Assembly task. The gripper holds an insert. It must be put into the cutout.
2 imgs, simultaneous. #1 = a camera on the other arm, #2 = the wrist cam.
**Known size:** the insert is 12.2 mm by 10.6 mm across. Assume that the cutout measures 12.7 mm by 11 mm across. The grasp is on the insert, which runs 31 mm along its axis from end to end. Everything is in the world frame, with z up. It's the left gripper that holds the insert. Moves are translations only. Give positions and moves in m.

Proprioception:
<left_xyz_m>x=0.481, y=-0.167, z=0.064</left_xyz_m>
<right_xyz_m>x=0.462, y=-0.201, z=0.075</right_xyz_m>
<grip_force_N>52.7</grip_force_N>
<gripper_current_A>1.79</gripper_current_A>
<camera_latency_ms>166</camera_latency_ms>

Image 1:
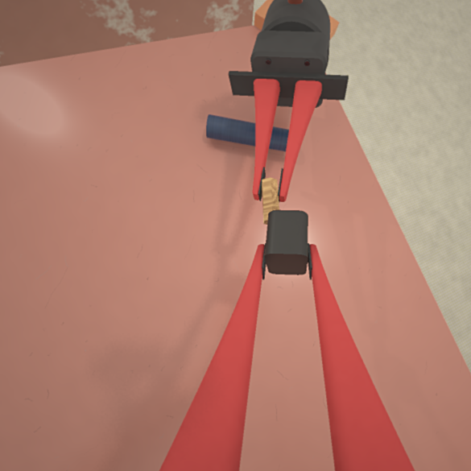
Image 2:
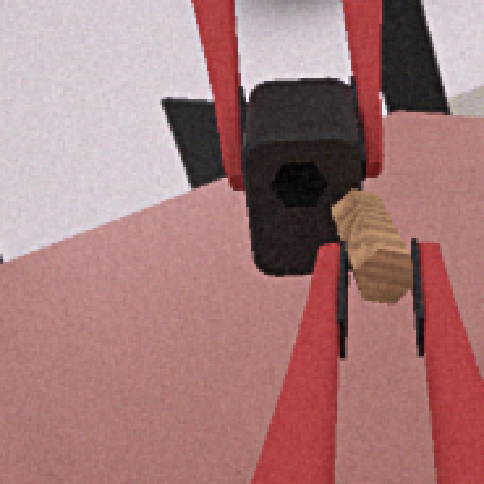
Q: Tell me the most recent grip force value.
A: 52.7 N
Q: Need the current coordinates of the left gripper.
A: x=0.481, y=-0.167, z=0.064
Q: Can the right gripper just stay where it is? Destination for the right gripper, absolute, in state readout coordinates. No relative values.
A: x=0.462, y=-0.201, z=0.075
